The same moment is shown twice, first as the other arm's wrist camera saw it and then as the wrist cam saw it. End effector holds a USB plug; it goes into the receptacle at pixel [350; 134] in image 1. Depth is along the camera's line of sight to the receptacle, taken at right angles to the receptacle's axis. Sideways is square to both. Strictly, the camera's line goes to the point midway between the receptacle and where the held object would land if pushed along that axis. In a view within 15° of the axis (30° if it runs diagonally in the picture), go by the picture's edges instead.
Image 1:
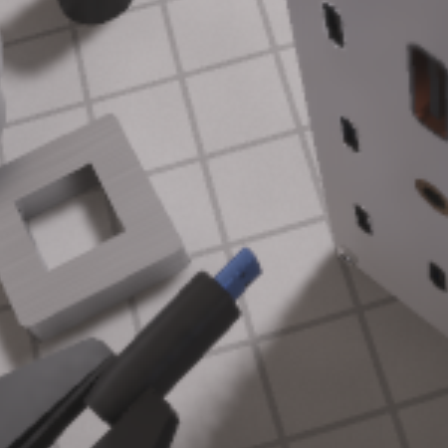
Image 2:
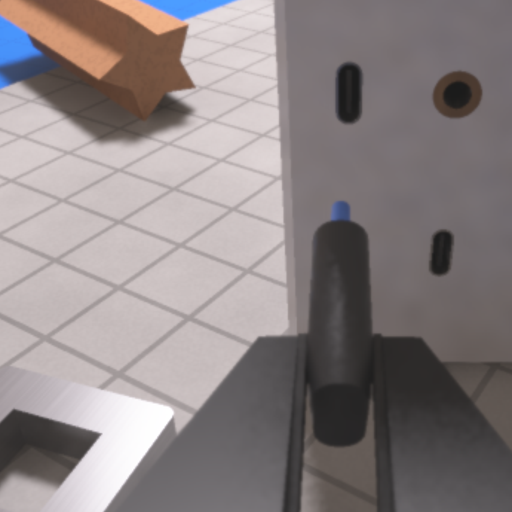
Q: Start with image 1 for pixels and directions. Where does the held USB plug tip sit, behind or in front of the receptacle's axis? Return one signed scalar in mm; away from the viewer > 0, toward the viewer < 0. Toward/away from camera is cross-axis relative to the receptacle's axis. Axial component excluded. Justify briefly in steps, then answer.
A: Image 1: tip at x=254, y=258, receptacle at x=350, y=134
Image 2: tip at x=340, y=225, receptacle at x=349, y=93
Let g be the gap along the axis, d the offset away from image 1's camera, and s the offset to the right in image 1
s ≈ 2.9 mm
In image 1 it looks 23.3 mm out along the axis: 0.95 g + 0.33 d = 23.3
In image 2 it looks 17.1 mm out along the axis: 0.37 g + 0.84 d + 0.39 s = 17.1
Solving: g = 21.2 mm, d = 9.7 mm
Final answer: 9.7
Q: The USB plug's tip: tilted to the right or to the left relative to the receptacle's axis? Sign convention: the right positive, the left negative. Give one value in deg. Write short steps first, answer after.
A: Tip at x=254, y=258
30 mm back along its center line: x=115, y=403
If it were straight, that would be at x=112, y=400
The difference has a component of 4.5 px to the right
At about 6.96 px/mm, that's 4.5 / 6.96 = 0.6 mm
Its tail end leans asin(0.6 / 30) = 1° that way, so its tip points to the left
Final answer: -1
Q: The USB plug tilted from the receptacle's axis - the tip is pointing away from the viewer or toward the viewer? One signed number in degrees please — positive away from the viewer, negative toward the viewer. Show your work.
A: If it were straight, the USB plug would be seen about 78° from end-on
It's seen about 81° from end-on
Its tail end leans 81 - 78 = 3° away from the viewer, so its tip points toward the viewer
Final answer: -3
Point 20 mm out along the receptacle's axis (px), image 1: x=256, y=227
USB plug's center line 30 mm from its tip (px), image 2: x=339, y=392
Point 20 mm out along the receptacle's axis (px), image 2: x=349, y=153
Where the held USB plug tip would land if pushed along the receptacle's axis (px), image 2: x=341, y=154
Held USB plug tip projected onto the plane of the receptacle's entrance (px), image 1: x=349, y=162
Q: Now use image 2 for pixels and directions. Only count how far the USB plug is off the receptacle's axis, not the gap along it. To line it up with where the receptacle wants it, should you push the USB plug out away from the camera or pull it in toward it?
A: Pull in
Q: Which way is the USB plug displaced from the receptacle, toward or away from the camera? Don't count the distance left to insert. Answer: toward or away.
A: away
